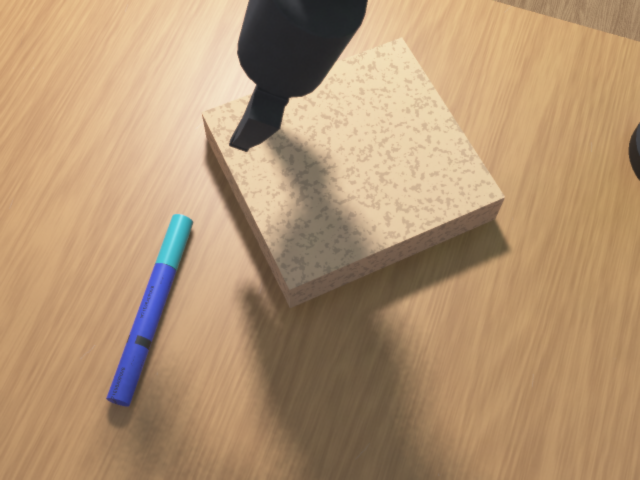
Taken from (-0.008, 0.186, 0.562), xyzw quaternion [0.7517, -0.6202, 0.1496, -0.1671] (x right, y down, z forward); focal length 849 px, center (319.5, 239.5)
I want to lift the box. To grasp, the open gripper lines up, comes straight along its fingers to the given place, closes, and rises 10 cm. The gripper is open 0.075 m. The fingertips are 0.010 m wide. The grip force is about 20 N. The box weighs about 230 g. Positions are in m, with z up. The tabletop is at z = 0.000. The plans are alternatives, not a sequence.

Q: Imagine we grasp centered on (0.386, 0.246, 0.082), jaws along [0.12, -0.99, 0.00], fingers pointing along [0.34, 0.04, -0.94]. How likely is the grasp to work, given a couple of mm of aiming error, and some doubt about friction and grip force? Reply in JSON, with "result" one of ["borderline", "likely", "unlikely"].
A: {"result": "unlikely"}

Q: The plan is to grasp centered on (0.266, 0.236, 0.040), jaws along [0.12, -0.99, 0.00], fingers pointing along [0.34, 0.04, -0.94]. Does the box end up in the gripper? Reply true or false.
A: false

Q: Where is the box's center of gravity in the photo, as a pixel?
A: (348, 165)
